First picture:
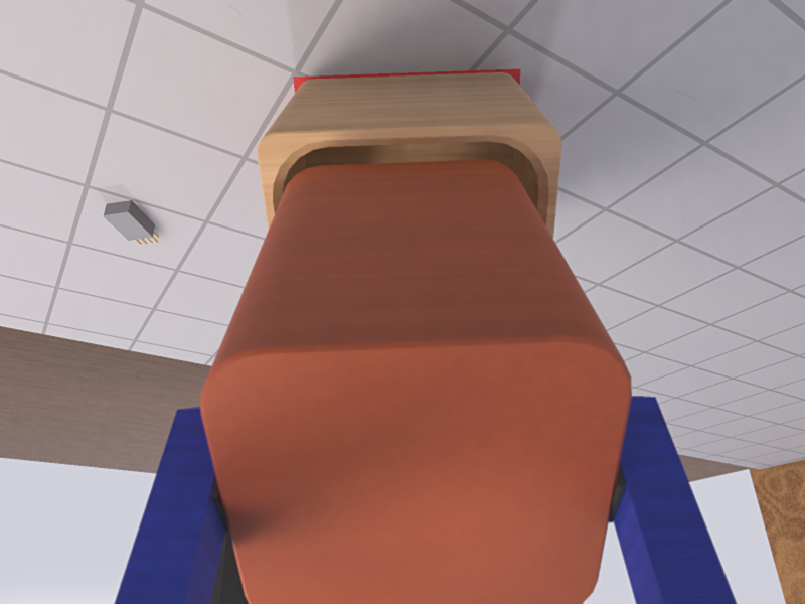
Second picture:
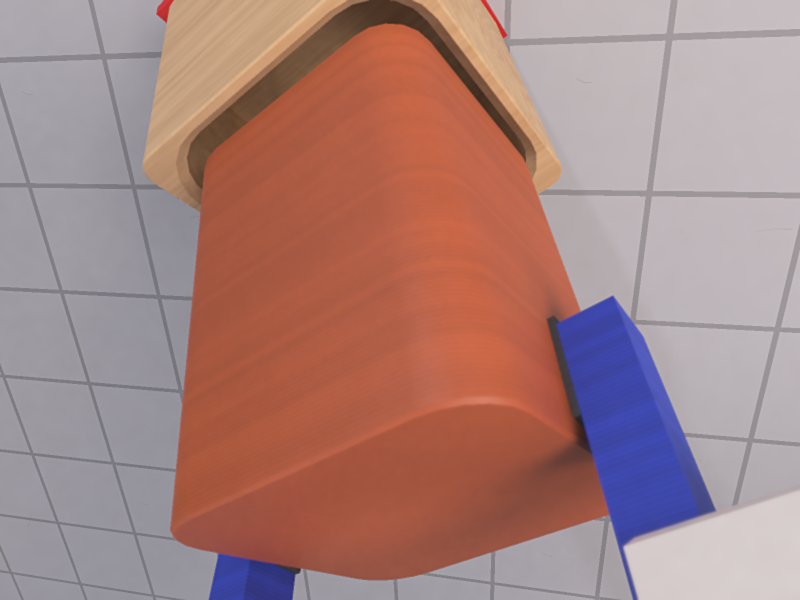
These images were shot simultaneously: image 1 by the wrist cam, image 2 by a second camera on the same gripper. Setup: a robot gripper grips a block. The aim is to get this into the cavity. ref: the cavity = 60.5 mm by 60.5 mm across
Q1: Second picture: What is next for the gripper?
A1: It's lined up and straight, so push it straight in.

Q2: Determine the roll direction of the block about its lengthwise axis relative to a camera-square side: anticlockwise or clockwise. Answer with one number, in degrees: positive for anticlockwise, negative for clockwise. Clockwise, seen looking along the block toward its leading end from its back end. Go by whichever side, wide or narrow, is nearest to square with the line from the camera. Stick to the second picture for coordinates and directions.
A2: 32.7

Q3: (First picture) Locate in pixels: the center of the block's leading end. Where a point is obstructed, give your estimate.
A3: (405, 272)

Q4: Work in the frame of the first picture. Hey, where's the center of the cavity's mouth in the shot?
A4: (412, 267)

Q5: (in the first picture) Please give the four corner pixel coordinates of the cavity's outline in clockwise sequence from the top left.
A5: (274, 150), (544, 142), (526, 364), (303, 370)

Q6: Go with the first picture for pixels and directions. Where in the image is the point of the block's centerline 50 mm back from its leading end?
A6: (413, 400)

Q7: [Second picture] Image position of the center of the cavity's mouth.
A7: (365, 173)

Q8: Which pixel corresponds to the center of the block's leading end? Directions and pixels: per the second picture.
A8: (372, 176)

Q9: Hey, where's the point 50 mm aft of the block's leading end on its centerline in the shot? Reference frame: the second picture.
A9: (401, 375)

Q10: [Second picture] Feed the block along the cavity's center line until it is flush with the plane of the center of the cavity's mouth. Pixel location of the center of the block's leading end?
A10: (371, 168)

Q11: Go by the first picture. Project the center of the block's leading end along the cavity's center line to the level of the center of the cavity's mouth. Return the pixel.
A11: (405, 268)

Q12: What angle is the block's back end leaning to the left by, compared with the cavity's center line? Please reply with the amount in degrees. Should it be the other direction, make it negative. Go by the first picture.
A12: -1.3

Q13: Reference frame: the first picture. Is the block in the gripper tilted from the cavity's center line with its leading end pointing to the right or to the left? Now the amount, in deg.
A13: left, 1.3°
